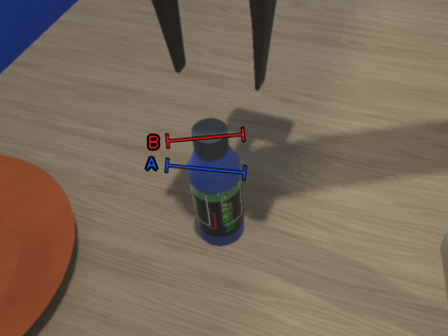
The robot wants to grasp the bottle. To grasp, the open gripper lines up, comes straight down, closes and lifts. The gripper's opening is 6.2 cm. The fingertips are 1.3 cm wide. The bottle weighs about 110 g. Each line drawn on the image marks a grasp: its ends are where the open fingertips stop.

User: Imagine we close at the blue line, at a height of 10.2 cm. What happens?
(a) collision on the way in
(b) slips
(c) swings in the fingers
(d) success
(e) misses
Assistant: b
